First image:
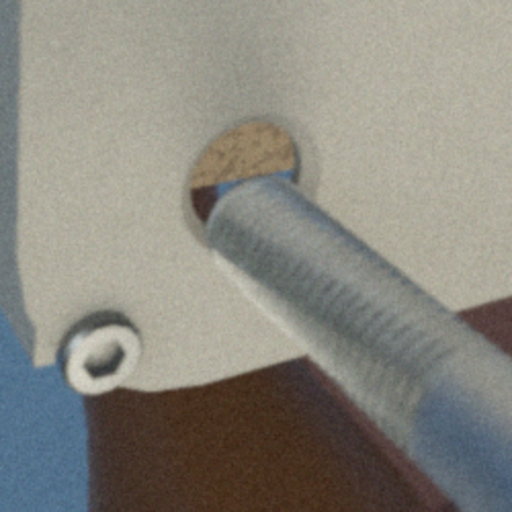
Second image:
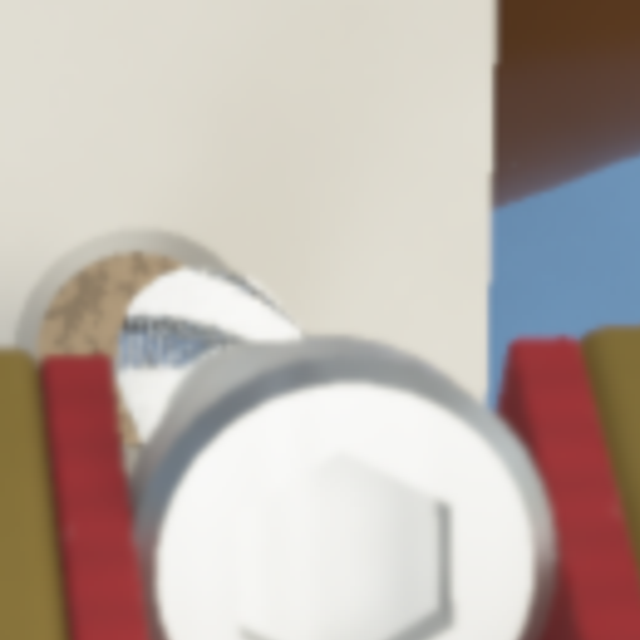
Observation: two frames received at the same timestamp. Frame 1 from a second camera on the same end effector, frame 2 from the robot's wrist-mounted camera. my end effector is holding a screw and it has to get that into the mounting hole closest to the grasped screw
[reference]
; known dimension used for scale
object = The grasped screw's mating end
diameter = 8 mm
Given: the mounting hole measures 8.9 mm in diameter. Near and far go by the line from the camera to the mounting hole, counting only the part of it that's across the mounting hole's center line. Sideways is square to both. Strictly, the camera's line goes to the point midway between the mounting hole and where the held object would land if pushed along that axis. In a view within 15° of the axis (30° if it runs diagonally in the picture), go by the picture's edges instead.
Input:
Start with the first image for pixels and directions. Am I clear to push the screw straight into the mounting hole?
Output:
Not yet. Tilt the screw's back end 2° left and 2° away from the camera, pivoting on its tip. Shift the screw 1.9 mm right and 2.2 mm toward the camera. Then push it straight in.
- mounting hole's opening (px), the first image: (253, 184)
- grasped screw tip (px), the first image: (253, 222)
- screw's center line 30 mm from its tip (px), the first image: (478, 424)
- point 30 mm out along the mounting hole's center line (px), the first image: (476, 402)
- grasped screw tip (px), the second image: (202, 353)
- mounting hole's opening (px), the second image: (137, 353)
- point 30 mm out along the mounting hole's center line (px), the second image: (228, 449)
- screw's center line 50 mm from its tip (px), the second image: (324, 540)
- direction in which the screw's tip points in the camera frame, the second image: [0.02, -0.22, 0.98]
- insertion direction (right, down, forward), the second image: [-0.03, -0.22, 0.97]
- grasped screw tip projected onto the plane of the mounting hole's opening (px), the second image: (201, 352)
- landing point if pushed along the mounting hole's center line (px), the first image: (251, 220)

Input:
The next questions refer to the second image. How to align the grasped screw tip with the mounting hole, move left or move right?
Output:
left

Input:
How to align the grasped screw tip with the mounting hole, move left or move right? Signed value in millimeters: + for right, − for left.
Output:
-2.9
